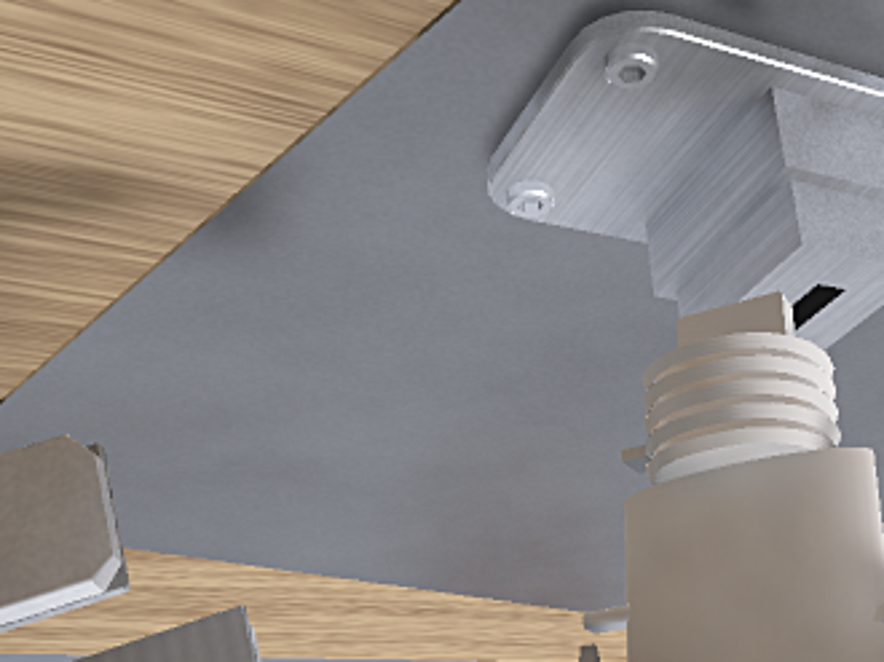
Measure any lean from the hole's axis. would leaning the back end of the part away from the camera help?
yes
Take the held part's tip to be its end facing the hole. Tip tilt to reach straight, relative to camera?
2° toward the camera.
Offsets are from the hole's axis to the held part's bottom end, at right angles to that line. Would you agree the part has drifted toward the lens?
Yes
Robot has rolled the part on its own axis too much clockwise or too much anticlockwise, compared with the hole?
clockwise
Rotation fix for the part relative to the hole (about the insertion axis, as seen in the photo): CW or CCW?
CCW
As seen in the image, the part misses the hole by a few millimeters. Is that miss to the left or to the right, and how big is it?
To the left, 6.9 mm
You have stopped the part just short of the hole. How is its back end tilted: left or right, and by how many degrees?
Left, 4°
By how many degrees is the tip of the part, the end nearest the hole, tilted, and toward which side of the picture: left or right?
4° to the right
